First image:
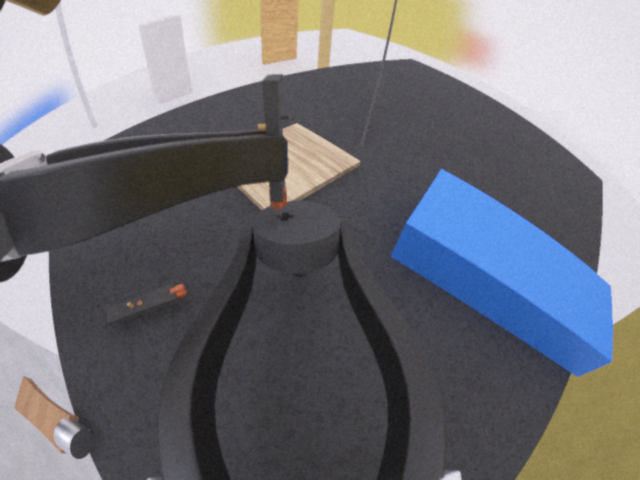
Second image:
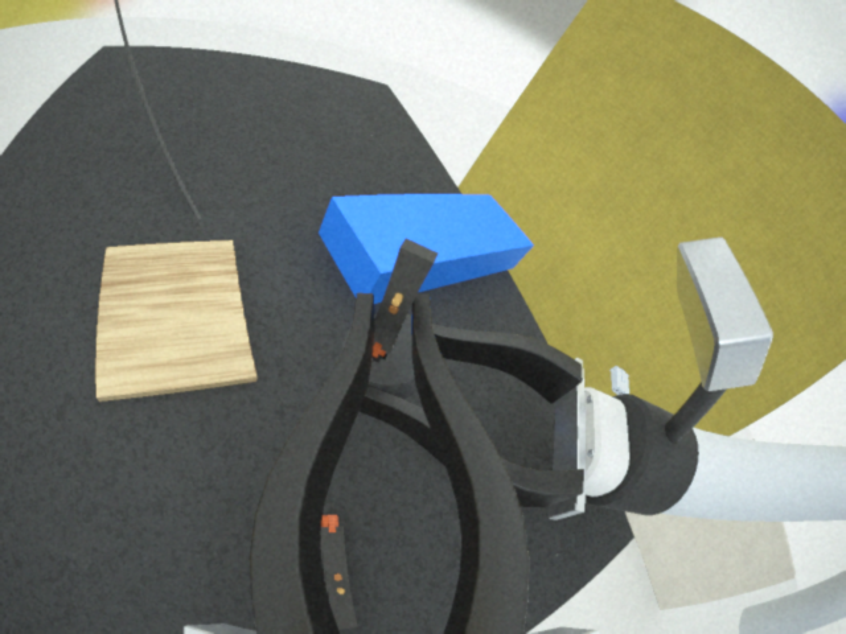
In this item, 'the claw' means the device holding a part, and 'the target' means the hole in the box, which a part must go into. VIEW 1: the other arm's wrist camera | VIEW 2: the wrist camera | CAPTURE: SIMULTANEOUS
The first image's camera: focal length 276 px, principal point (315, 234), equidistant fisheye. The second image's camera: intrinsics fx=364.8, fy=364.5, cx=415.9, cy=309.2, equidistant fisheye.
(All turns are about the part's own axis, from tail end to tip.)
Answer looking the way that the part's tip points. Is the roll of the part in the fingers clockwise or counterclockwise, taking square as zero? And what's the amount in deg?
Clockwise, 19°
